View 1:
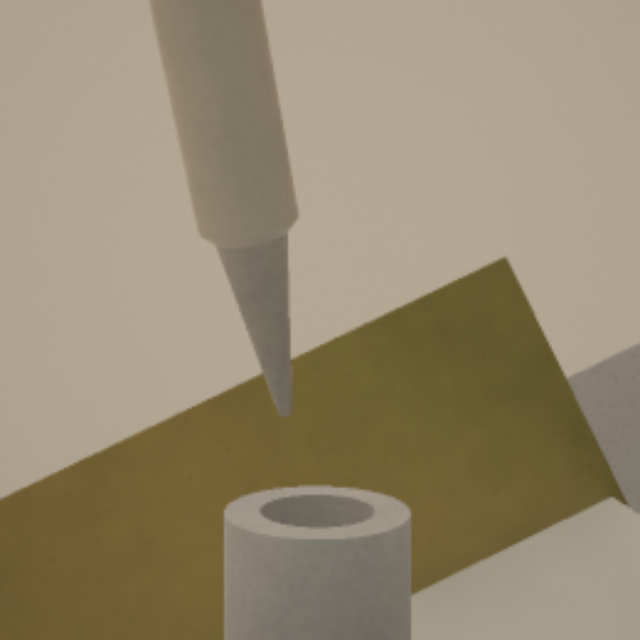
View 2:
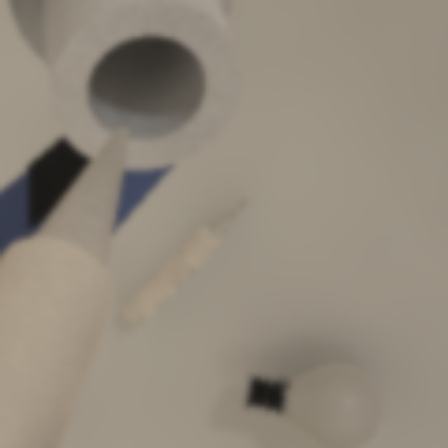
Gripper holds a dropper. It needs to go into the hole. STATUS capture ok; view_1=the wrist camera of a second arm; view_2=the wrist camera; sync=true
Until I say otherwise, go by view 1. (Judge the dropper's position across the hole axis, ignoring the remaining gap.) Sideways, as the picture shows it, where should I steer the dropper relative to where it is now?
Further right

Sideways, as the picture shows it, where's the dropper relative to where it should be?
Too far left

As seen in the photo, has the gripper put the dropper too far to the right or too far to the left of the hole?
It has put it too far to the left.

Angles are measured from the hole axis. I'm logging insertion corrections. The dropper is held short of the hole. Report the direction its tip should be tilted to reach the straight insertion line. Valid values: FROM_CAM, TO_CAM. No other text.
TO_CAM

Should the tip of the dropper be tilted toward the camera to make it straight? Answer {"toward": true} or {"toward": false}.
{"toward": true}

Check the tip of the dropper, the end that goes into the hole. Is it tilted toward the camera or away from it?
Away from it

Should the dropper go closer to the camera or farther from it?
Farther

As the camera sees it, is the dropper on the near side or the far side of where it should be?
the near side

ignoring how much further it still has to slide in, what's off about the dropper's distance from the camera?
it's too close

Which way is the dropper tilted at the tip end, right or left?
Right
